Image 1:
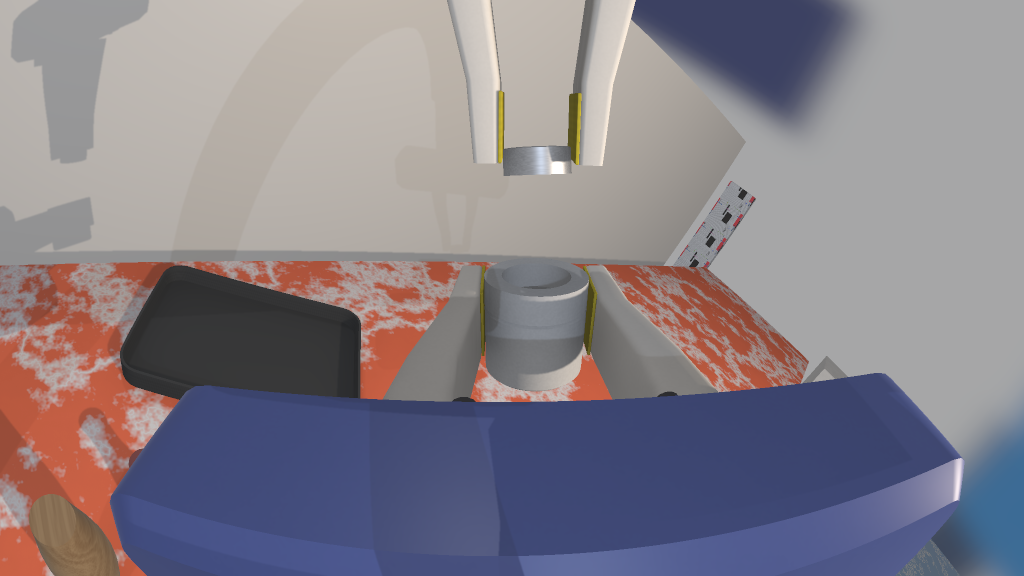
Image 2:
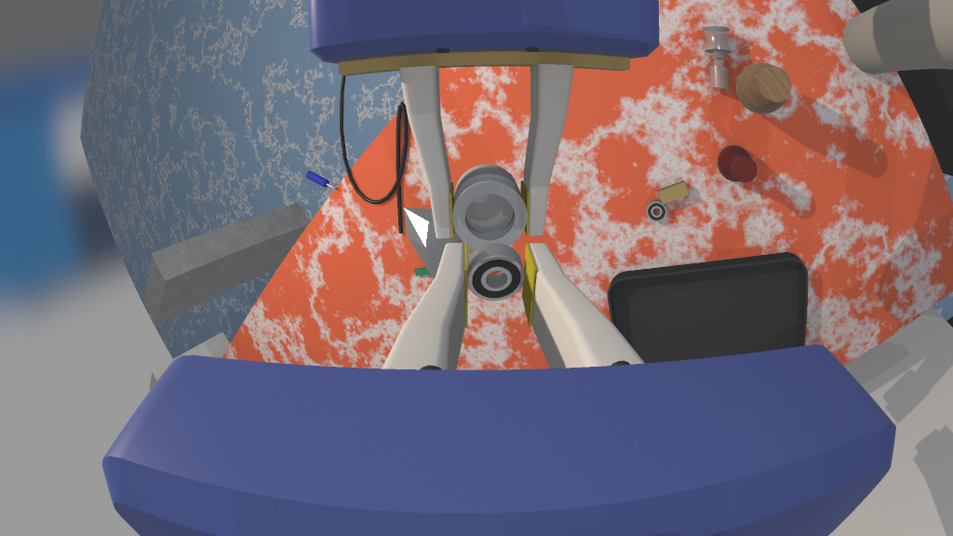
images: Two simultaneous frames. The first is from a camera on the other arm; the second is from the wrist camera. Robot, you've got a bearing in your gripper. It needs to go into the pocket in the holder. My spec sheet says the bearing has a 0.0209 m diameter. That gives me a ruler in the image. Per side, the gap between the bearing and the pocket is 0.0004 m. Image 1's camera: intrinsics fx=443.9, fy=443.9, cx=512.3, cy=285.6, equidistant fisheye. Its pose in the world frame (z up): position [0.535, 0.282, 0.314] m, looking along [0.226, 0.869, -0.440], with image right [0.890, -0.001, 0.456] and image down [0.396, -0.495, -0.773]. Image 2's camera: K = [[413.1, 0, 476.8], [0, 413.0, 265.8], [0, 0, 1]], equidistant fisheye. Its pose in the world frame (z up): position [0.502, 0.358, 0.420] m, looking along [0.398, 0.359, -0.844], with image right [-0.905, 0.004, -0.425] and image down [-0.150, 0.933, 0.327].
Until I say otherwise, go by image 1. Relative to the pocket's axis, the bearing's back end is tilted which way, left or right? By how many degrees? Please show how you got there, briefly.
Leading end at [537, 174]
10 mm back along its center line: [536, 142]
If it were straight, that would be at [538, 142]
The difference has a component of 2.1 px left
At about 3.29 px/mm, that's 2.1 / 3.29 = 0.6 mm
Its back end leans asin(0.6 / 10) = 3° that way, so its leading end points right
Answer: Left, 3°
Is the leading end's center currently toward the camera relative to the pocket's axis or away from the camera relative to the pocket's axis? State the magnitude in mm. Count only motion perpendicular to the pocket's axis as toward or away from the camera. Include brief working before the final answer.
Image 1: leading end at [537, 174], pocket at [536, 275]
Image 2: leading end at [494, 266], pocket at [490, 217]
Let g be the gap along the axis, d the offset away from image 1's camera, and s the offset to the right in image 1
s ≈ -0.5 mm
In image 1 it looks 30.9 mm out along the axis: 0.93 g + 0.37 d = 30.9
In image 2 it looks 18.3 mm out along the axis: 0.36 g + 0.91 d - 0.19 s = 18.3
Solving: g = 30.0 mm, d = 8.1 mm
Answer: Away, 8.1 mm
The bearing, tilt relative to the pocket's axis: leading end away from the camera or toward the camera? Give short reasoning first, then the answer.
If it were straight, the bearing would be seen about 82° from end-on
It's seen about 90° from end-on
Its back end leans 90 - 82 = 8° away from the camera, so its leading end points toward the camera
Answer: Toward
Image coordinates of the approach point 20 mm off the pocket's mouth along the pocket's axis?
[538, 212]
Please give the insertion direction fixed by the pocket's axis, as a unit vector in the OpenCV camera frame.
[-0.01, 0.92, 0.39]
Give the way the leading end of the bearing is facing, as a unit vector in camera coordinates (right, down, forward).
[0.05, 0.97, 0.25]
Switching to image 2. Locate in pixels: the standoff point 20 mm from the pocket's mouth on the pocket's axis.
[492, 236]
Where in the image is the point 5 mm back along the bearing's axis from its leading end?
[495, 274]
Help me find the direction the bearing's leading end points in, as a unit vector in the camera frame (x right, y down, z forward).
[-0.08, -0.59, 0.80]
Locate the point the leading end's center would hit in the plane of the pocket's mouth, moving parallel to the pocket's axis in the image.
[489, 234]
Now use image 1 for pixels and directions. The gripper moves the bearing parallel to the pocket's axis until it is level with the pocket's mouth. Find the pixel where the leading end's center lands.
[535, 266]
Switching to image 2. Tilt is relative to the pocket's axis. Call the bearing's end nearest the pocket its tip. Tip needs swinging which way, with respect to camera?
Away from the camera.
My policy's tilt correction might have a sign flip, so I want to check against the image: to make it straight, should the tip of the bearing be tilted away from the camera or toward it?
The tip should be tilted away from the camera.
